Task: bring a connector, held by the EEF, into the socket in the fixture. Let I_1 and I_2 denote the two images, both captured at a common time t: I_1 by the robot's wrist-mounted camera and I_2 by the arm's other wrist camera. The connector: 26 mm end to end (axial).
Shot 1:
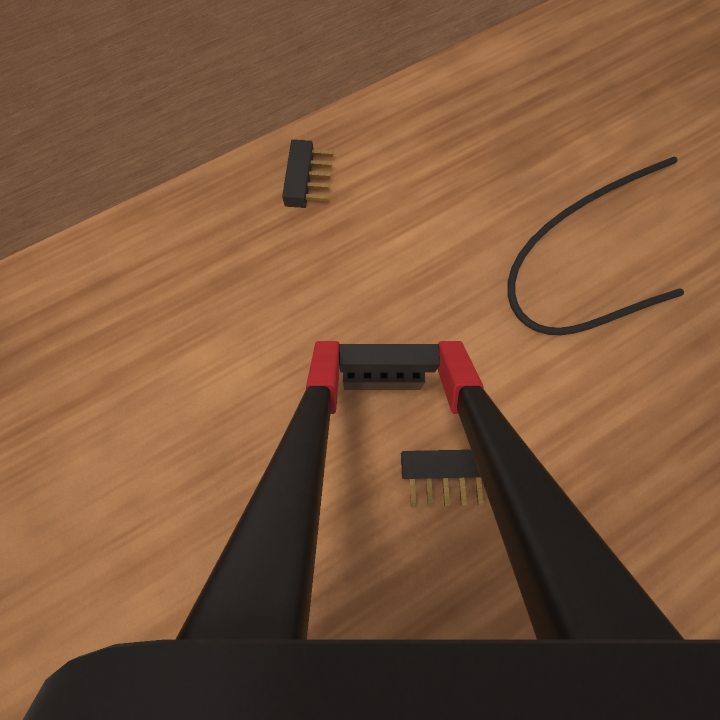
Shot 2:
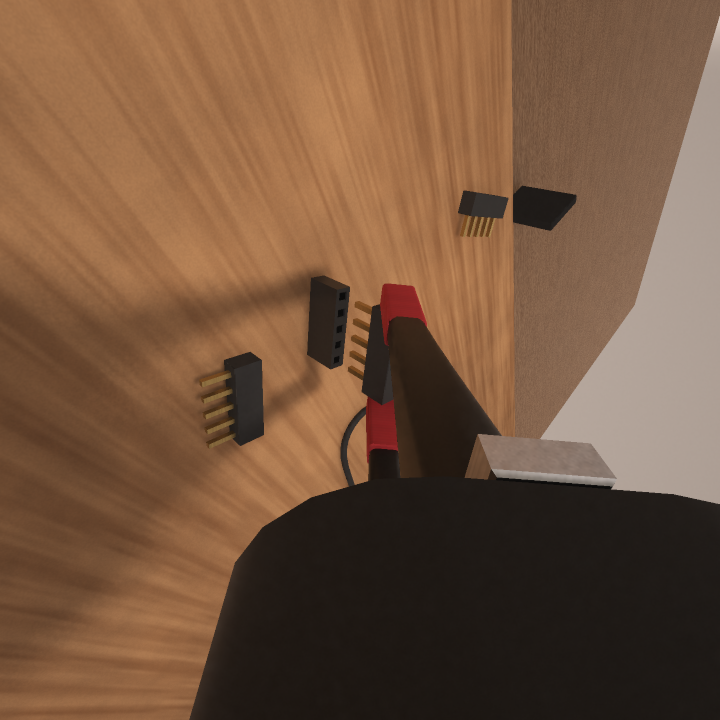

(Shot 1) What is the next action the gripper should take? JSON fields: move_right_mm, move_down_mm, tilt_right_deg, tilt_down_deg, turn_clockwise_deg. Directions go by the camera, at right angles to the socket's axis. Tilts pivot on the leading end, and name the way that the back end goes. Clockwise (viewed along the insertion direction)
{"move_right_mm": -0.3, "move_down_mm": 0.0, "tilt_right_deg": 0, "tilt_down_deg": 0, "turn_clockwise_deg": 0}
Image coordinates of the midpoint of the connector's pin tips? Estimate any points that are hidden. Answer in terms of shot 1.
(385, 370)
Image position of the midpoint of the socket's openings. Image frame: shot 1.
(383, 374)
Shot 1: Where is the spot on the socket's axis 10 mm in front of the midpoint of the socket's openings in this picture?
(385, 369)
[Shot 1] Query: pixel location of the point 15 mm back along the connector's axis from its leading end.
(387, 361)
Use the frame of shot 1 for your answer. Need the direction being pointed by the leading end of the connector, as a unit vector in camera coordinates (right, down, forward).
[0.00, 0.28, 0.96]
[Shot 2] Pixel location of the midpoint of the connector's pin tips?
(353, 337)
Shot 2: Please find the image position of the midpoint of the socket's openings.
(340, 329)
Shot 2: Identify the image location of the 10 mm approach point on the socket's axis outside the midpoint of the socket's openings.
(355, 337)
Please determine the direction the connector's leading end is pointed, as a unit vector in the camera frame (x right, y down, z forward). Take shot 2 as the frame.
[-0.70, -0.41, 0.59]
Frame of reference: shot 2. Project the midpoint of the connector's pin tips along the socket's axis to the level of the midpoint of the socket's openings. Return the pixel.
(339, 330)
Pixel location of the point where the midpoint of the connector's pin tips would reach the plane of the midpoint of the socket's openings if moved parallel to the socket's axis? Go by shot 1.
(384, 374)
